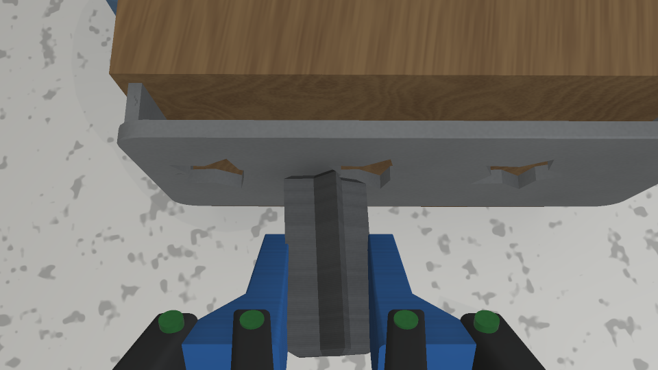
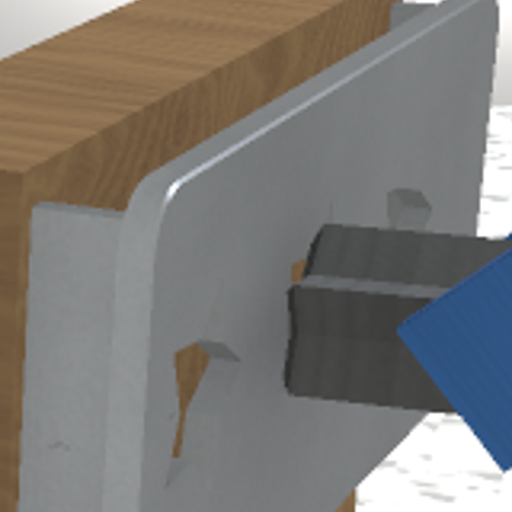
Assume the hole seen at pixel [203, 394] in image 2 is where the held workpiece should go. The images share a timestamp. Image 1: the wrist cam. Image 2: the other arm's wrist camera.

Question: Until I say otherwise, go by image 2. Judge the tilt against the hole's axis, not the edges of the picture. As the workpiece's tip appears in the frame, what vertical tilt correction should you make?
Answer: Tip tilted up
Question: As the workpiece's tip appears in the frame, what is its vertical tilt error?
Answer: Tip tilted down
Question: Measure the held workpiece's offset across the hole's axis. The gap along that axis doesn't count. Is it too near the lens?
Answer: No
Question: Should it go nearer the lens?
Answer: Yes
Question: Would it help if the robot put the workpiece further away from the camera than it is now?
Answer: No
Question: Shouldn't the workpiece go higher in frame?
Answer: No
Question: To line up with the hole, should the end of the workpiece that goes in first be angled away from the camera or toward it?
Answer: away
